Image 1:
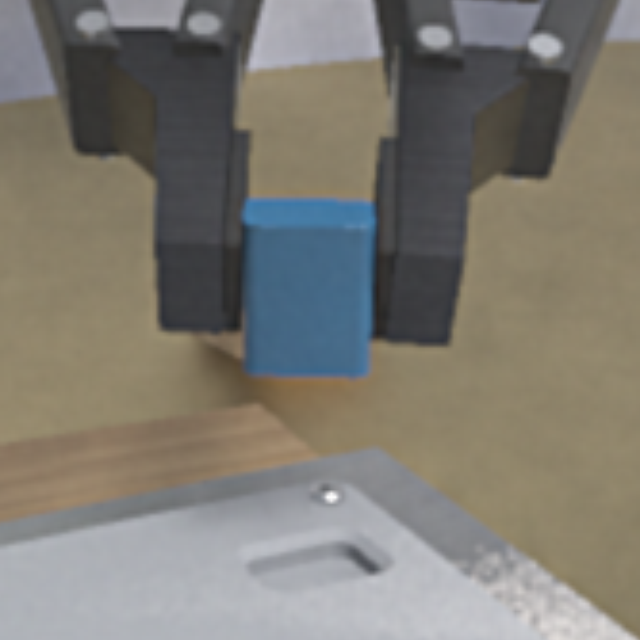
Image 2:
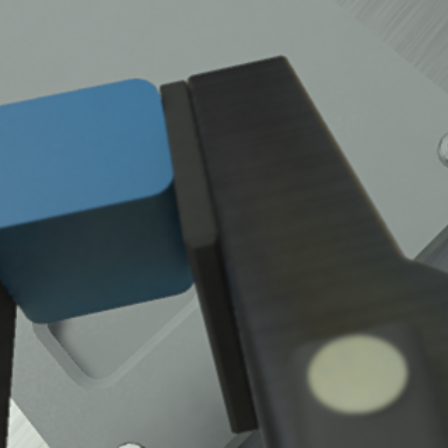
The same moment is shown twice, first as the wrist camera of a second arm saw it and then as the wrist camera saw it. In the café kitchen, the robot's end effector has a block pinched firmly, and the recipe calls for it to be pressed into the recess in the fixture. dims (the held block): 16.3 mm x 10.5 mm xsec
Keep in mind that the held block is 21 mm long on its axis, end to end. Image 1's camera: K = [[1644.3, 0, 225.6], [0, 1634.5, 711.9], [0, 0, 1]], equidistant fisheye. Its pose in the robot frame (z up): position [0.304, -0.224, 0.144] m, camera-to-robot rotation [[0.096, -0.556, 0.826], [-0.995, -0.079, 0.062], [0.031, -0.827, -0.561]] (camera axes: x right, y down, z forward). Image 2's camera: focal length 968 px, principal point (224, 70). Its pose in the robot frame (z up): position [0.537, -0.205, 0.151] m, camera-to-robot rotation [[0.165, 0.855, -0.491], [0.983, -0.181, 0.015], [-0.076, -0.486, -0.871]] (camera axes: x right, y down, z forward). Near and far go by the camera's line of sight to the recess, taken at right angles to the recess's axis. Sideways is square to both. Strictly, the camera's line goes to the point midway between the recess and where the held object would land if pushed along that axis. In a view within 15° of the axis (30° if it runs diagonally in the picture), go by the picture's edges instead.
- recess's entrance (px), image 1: (314, 558)
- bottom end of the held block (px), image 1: (306, 359)
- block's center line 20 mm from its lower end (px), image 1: (309, 218)
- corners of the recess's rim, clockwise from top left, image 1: (239, 552), (346, 529), (389, 564), (279, 590)
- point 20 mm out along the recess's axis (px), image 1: (323, 425)
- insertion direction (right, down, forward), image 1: [-0.03, 0.83, 0.56]
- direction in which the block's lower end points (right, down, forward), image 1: [0.01, 0.79, 0.61]
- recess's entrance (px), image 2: (119, 300)
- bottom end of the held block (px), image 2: (104, 256)
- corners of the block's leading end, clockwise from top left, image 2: (14, 224), (180, 189), (200, 290), (23, 328)
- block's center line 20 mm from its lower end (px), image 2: (63, 156)
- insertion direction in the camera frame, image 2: [0.08, 0.49, 0.87]
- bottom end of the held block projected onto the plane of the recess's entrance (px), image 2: (147, 330)
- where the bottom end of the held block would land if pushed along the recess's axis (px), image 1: (295, 542)
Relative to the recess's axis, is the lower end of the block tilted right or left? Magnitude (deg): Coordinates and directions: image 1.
right, 2°
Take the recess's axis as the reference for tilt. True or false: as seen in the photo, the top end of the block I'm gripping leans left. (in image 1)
True
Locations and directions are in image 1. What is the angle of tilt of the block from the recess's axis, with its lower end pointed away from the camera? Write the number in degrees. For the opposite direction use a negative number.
4
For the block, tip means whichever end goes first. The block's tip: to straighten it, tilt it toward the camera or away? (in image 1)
Toward, by 4°.
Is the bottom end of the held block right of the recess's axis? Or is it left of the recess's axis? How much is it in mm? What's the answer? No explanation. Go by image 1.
left, 2.7 mm
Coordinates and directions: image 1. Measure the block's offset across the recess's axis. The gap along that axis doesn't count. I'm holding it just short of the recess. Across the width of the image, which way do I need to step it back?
To the right.
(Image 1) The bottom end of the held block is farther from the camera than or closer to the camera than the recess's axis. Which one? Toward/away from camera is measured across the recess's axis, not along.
farther
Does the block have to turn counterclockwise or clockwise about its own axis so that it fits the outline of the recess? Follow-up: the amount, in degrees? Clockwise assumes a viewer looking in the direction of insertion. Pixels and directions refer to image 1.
counterclockwise, 31°
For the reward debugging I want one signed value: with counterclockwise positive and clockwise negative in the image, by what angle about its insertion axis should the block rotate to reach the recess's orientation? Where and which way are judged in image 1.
31°
